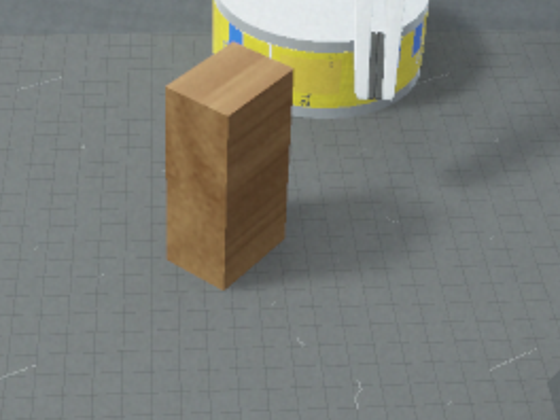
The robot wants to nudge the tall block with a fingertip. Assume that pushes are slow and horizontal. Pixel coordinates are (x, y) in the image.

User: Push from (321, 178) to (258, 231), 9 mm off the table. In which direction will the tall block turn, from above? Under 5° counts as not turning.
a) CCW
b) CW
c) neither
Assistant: b
